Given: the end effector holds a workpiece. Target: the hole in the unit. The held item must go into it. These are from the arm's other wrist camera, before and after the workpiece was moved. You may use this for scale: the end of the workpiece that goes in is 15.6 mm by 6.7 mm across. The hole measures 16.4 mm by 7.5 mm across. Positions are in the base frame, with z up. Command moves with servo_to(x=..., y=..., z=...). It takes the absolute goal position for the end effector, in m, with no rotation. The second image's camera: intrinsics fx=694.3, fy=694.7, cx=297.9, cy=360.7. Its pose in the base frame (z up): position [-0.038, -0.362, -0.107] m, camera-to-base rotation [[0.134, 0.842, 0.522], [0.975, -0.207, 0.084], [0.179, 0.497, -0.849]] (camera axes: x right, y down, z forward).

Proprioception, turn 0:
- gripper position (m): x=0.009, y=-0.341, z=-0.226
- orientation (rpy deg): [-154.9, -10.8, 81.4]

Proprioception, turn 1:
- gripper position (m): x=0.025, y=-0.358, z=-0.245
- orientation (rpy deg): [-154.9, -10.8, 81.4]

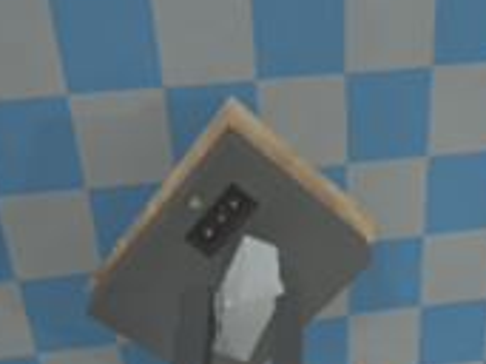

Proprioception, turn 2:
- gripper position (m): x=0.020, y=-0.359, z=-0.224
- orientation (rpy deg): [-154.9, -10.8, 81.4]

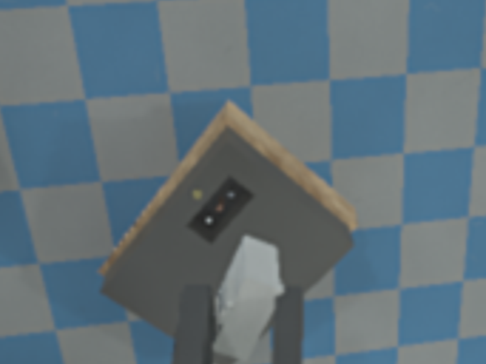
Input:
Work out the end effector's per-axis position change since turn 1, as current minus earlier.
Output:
x=-0.005, y=-0.001, z=0.021

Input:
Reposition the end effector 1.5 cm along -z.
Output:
servo_to(x=0.020, y=-0.359, z=-0.239)

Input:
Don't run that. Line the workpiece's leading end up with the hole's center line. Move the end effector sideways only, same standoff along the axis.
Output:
servo_to(x=0.018, y=-0.364, z=-0.225)
